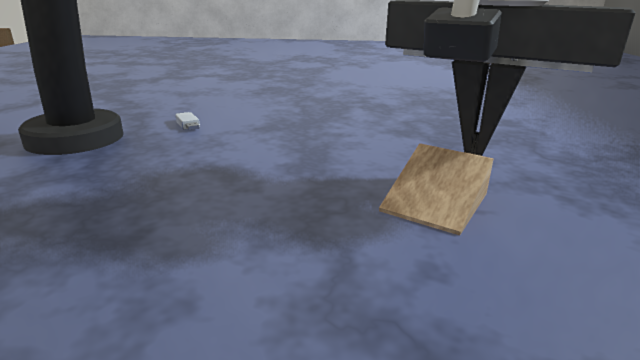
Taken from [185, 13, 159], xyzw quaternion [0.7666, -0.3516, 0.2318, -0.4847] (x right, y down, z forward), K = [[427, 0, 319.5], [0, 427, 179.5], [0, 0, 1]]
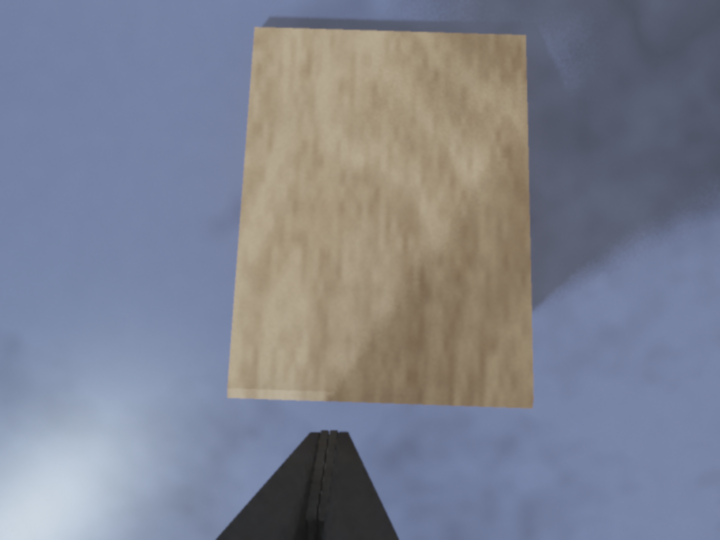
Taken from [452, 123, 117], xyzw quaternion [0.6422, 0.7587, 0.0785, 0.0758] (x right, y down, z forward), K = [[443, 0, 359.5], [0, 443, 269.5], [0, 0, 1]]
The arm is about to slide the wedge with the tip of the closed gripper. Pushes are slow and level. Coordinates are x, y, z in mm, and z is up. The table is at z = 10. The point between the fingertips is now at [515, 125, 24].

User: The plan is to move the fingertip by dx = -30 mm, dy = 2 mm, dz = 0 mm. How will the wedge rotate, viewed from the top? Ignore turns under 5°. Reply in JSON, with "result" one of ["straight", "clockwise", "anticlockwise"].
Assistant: {"result": "straight"}
